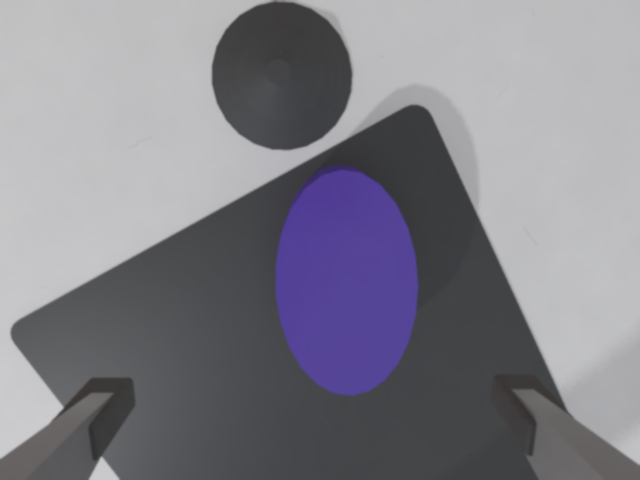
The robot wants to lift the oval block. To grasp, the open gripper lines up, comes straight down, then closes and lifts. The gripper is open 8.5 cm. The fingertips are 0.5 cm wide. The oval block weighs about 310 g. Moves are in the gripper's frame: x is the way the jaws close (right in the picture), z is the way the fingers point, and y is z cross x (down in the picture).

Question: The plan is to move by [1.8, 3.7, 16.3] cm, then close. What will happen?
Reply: It's held firmly, and lifts cleanly.

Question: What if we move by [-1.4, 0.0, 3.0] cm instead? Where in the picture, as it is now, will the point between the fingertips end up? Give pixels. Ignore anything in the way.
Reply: [269, 334]

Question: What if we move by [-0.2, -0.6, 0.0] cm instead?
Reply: [305, 368]

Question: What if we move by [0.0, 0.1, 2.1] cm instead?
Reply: [314, 352]

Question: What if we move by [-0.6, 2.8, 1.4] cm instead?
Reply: [293, 450]

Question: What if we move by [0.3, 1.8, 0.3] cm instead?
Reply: [325, 443]

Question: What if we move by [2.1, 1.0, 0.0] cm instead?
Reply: [399, 426]
